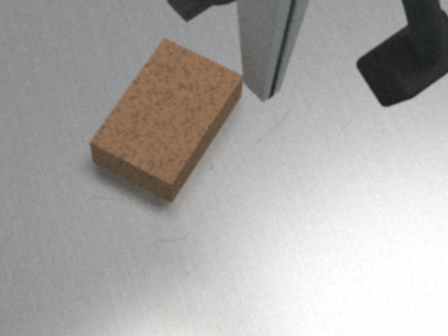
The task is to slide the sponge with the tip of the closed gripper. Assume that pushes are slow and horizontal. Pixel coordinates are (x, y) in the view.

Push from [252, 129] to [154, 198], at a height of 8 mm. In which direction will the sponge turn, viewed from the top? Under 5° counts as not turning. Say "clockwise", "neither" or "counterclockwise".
clockwise

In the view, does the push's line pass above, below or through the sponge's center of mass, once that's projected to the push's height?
Below it

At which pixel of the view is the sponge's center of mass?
[167, 118]

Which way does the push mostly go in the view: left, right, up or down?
left
